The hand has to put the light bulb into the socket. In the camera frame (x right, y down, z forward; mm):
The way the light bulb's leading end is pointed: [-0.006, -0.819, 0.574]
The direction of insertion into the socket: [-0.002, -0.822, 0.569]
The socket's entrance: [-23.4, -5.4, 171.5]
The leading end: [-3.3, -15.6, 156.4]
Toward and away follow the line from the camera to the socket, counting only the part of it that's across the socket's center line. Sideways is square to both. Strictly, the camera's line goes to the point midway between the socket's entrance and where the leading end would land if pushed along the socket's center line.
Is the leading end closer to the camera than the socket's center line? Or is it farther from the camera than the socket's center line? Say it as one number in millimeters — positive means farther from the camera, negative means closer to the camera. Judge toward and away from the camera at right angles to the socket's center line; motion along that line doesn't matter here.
-20

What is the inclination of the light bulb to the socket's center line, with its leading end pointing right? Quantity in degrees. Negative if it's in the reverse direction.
0

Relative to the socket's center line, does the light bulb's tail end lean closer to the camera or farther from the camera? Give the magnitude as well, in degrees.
0°

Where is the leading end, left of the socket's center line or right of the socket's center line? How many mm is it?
18 mm right
